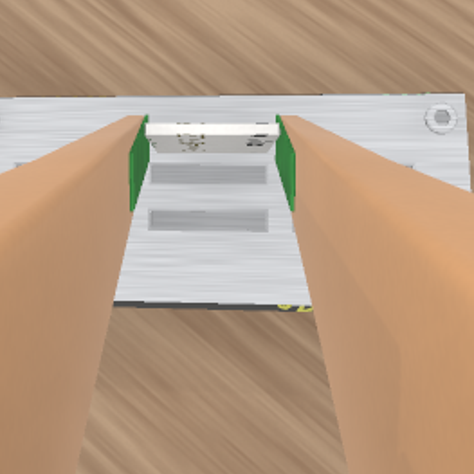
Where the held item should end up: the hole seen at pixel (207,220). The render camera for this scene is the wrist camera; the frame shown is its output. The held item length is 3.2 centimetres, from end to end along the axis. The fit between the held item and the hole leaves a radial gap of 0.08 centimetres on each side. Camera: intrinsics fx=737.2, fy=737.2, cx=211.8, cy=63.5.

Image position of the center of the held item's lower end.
(212, 148)
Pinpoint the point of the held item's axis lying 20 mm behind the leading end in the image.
(212, 137)
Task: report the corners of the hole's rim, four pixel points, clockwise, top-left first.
(150, 210), (265, 211), (265, 229), (149, 228)
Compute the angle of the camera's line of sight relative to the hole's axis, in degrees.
7
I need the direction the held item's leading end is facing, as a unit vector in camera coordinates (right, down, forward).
[0.00, 0.22, 0.98]
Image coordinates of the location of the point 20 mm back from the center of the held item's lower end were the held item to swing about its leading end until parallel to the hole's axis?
(200, 137)
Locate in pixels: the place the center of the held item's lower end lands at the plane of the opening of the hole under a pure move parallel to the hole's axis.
(214, 150)
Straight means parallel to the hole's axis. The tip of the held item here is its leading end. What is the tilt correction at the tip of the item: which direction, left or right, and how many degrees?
Right, 7°
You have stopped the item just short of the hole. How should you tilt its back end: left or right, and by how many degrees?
Left, 7°
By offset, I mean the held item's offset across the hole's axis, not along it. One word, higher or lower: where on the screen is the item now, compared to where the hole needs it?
higher
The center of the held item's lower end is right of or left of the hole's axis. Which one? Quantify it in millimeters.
1.6 mm right
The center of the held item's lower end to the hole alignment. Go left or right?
left
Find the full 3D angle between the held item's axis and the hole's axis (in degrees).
7
